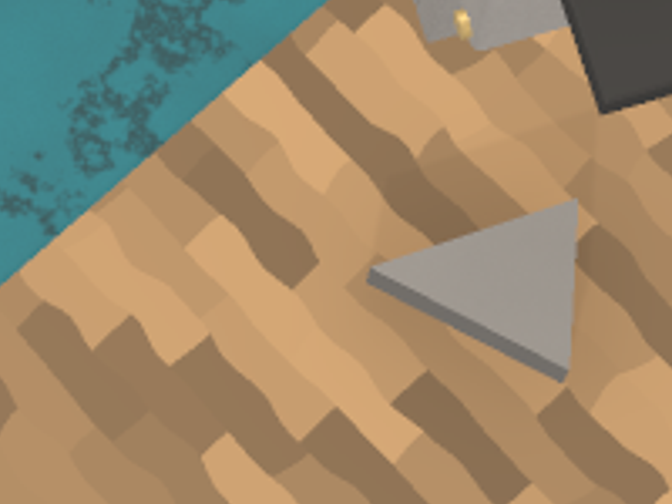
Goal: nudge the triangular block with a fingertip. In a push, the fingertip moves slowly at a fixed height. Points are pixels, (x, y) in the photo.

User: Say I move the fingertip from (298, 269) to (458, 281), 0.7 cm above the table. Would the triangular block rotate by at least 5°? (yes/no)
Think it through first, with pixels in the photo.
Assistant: In the photo, it goes mostly right.
The center of mass is at (502, 285).
The push's line passes through the center of mass.
Pushing right, through the center of mass, slides it with almost no turn.
Answer: no
